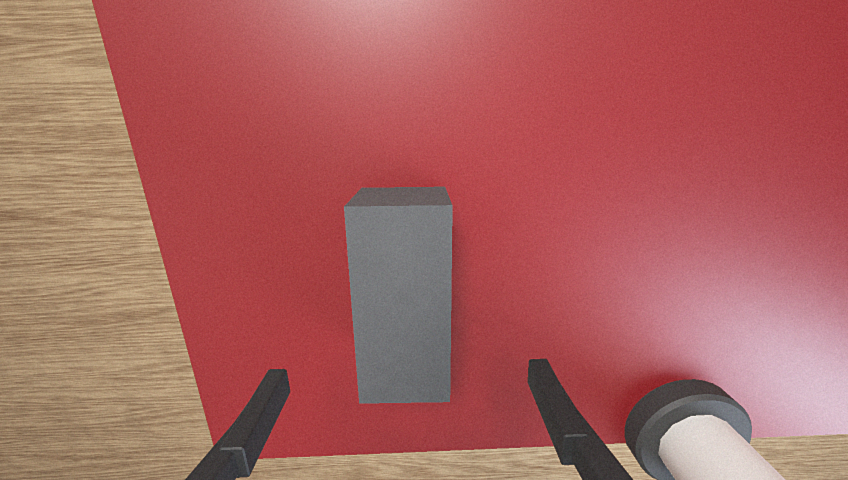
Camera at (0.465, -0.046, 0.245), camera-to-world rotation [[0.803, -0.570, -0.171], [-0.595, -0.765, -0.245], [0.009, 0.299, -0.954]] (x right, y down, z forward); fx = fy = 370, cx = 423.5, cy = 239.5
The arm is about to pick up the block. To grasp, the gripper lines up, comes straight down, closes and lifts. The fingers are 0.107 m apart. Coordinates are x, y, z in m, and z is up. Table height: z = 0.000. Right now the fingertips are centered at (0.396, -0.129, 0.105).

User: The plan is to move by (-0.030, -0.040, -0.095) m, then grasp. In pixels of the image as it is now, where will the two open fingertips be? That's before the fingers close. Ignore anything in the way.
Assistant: (340, 352) and (485, 347)

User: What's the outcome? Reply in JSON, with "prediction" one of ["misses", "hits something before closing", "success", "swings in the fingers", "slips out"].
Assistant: {"prediction": "success"}

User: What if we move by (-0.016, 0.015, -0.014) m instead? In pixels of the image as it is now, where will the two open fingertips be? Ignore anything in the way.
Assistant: (253, 356) and (475, 348)

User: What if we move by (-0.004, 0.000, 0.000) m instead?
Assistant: (282, 384) and (520, 375)
